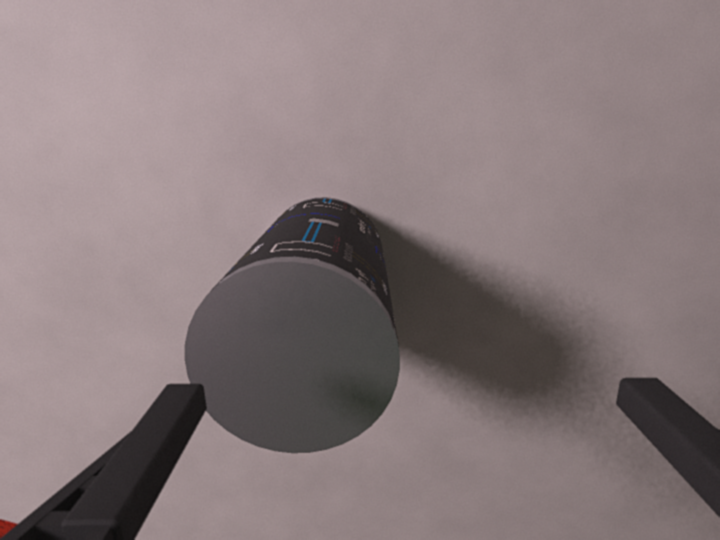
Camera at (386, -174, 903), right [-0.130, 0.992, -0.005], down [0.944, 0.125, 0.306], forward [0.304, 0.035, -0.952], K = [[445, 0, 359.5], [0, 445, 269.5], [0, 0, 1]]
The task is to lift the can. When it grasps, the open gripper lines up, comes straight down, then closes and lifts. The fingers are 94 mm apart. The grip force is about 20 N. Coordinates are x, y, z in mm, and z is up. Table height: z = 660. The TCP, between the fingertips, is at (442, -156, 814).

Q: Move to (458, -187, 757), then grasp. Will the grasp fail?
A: No.

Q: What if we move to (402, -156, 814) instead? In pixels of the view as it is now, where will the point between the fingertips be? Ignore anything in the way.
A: (443, 222)

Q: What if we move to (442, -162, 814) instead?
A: (385, 391)

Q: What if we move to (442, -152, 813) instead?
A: (426, 392)

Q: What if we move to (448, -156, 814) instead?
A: (406, 413)
